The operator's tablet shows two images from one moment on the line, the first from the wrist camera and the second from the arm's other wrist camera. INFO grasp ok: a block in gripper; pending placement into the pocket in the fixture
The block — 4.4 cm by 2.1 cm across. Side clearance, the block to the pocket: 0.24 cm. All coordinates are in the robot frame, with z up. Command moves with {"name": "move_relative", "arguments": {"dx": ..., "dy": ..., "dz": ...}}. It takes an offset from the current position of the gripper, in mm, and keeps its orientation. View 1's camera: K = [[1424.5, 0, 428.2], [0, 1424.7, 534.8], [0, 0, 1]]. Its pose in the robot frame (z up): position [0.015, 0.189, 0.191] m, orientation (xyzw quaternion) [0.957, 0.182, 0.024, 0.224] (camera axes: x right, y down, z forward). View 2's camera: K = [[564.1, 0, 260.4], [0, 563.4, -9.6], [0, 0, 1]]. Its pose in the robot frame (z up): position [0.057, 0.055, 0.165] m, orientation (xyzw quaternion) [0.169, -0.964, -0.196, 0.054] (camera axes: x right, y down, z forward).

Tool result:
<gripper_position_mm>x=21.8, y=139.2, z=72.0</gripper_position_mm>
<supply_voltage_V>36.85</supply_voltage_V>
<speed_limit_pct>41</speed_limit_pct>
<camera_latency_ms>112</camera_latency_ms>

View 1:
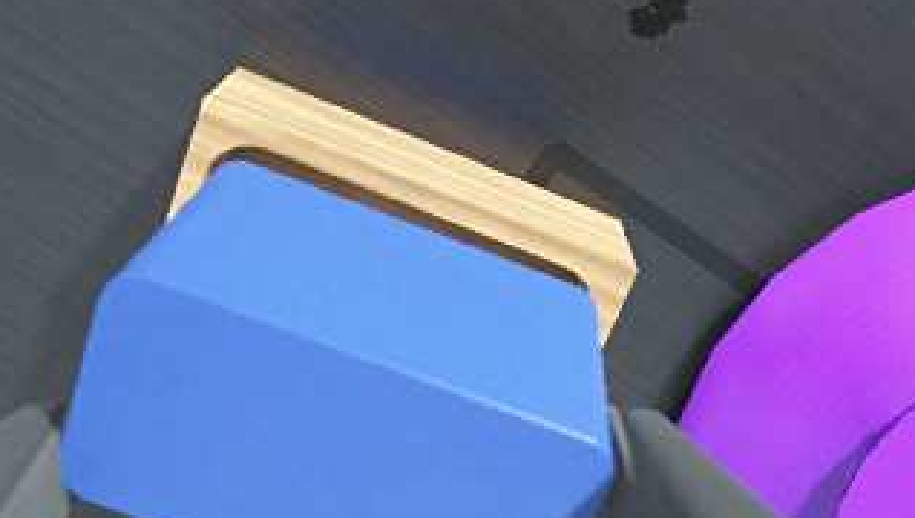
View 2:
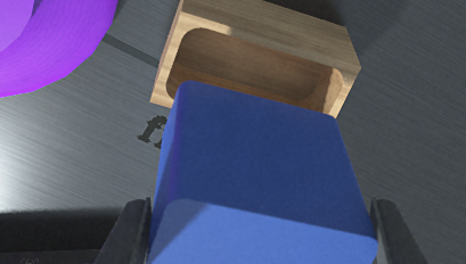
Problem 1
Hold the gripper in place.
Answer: {"name": "move_relative", "arguments": {"dx": 0.0, "dy": 0.0, "dz": 0.0}}
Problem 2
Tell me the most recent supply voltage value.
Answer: 36.85 V
